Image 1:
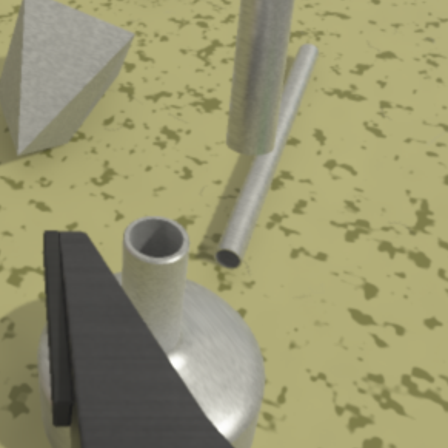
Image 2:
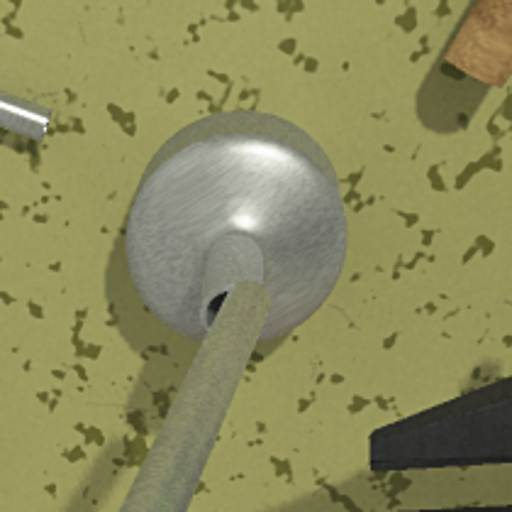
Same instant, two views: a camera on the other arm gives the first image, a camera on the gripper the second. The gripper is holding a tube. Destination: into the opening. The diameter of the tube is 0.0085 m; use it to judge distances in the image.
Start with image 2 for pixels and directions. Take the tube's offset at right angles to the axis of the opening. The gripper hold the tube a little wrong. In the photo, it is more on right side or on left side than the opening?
Right side
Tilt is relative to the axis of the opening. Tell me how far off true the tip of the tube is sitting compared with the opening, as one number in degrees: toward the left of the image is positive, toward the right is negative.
-10°
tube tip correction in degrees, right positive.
-10
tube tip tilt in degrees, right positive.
10
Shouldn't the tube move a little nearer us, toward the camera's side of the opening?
No
